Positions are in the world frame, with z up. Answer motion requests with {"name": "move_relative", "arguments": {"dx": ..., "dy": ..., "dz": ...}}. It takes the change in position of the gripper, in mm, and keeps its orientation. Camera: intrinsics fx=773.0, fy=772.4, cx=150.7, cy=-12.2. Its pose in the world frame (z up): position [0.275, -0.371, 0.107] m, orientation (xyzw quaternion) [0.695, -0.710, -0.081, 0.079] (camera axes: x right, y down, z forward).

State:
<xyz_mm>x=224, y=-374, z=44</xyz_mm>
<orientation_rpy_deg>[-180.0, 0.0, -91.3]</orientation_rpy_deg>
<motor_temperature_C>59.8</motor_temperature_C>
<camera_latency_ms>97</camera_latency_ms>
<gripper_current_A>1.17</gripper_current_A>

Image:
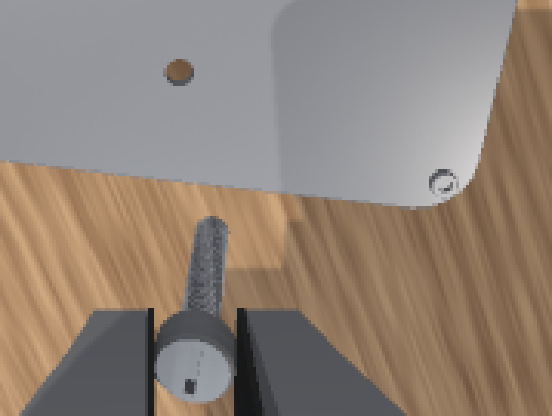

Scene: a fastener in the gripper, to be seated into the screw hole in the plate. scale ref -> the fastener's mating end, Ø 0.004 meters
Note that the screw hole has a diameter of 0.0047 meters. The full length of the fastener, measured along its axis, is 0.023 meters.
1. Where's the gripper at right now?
x=224, y=-374, z=44
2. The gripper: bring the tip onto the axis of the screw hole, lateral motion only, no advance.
{"name": "move_relative", "arguments": {"dx": 8, "dy": 3, "dz": 0}}
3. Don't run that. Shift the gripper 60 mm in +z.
{"name": "move_relative", "arguments": {"dx": 0, "dy": 0, "dz": 60}}
